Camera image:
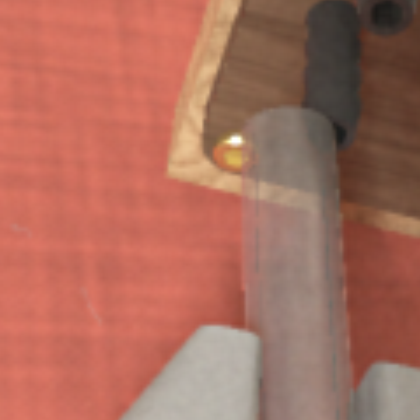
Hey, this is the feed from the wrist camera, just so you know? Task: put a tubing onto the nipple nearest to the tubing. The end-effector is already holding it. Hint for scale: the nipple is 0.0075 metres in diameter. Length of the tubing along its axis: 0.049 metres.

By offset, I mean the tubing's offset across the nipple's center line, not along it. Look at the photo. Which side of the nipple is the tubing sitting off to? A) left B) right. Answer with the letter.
A

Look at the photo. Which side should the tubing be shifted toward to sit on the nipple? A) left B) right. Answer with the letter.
B

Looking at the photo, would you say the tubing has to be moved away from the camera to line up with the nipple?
Yes

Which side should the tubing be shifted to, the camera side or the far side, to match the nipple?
The far side, 1.8 mm.

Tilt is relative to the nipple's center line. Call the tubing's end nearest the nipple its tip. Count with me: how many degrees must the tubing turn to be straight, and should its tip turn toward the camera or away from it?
10 degrees, away from the camera.

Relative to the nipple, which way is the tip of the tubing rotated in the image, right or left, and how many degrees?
Left, 5 degrees

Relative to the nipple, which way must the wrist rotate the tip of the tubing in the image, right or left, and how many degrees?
Right, 5 degrees

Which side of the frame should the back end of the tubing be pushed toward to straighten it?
Left
